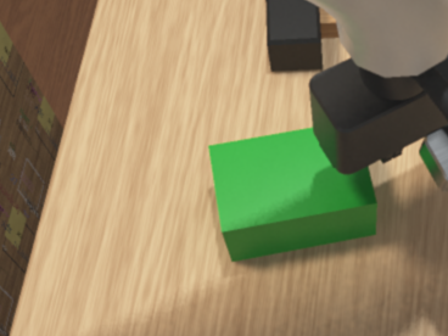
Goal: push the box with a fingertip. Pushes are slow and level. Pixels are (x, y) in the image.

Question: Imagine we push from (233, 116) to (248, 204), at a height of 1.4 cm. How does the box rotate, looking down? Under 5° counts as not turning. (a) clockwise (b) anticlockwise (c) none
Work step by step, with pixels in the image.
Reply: In the image, it goes mostly down.
The center of mass is at (294, 191). Projected to the push's height, it's at (295, 199).
The push's line passes left of the center of mass.
Pushing down, left of the center of mass, turns it counterclockwise.
Answer: b
